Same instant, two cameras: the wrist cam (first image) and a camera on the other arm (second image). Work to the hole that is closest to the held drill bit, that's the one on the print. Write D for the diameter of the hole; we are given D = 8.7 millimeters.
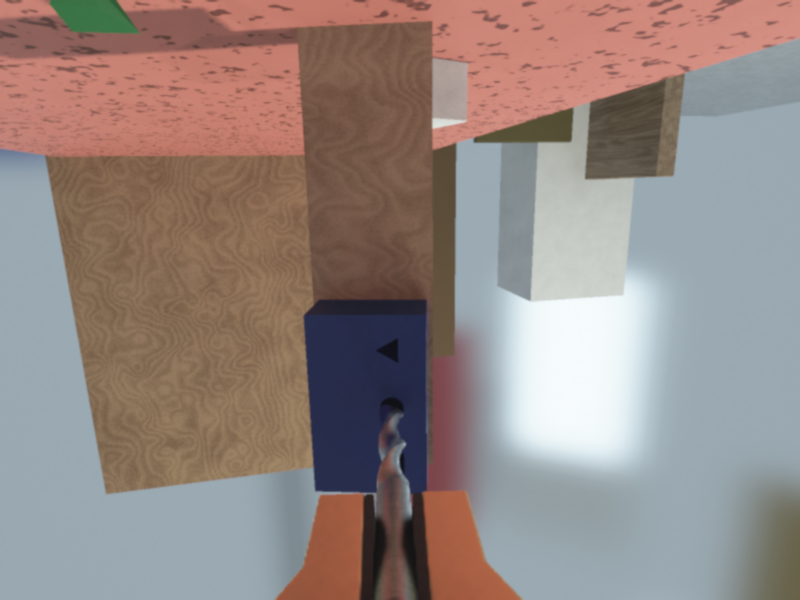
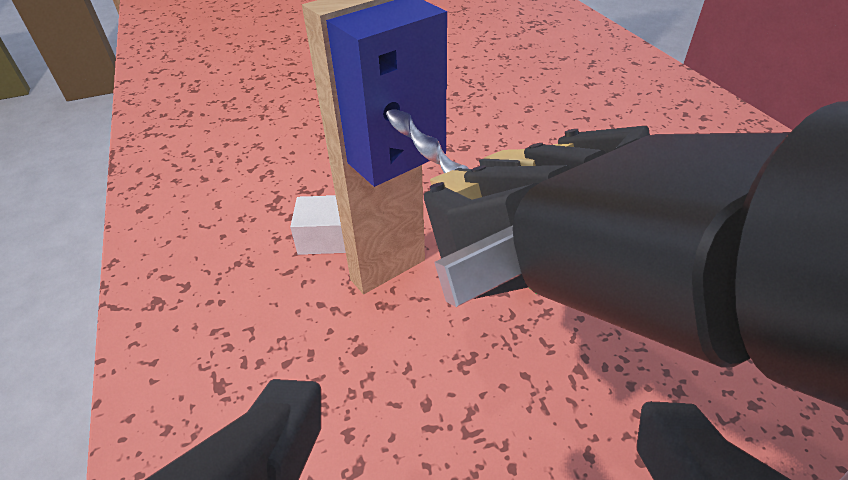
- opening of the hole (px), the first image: [391, 408]
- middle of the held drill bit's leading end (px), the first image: [391, 411]
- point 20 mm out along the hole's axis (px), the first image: [386, 436]
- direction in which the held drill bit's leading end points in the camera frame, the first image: [-0.02, -0.20, 0.98]
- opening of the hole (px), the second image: [391, 111]
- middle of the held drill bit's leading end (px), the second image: [394, 113]
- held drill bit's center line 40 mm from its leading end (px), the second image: [446, 162]
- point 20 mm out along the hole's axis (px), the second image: [419, 131]
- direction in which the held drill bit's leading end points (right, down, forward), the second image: [-0.53, -0.61, 0.60]
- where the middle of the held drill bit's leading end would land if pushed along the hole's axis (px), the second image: [391, 111]
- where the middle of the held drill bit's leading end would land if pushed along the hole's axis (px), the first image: [391, 408]

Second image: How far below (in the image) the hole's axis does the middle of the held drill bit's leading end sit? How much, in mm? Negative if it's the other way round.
0

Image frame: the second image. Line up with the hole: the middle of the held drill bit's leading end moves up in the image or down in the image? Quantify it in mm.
0 mm

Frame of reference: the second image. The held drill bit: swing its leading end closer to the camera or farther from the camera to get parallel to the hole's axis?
closer

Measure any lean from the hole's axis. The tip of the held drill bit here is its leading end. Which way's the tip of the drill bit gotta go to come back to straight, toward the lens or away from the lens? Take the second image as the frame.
Toward

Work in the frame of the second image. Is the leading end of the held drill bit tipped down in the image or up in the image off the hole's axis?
up
